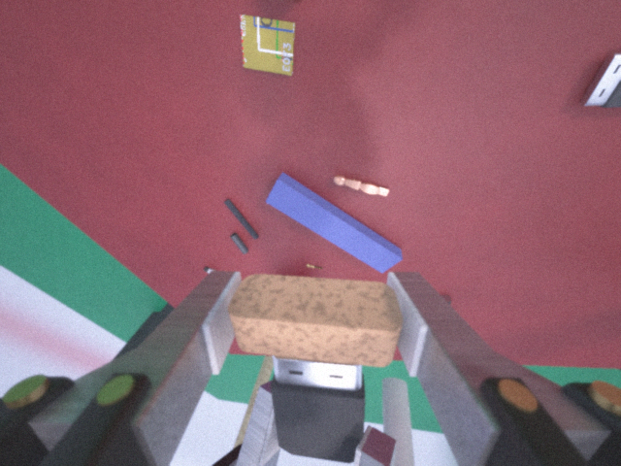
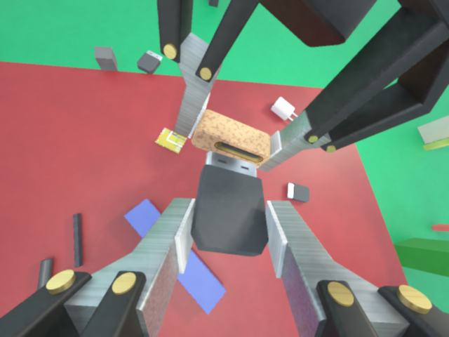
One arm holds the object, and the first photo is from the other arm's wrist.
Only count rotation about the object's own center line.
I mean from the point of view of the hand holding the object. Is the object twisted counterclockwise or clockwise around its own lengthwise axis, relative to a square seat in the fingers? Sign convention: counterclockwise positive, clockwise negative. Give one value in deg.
-23
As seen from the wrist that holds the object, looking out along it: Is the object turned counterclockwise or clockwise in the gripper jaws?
clockwise
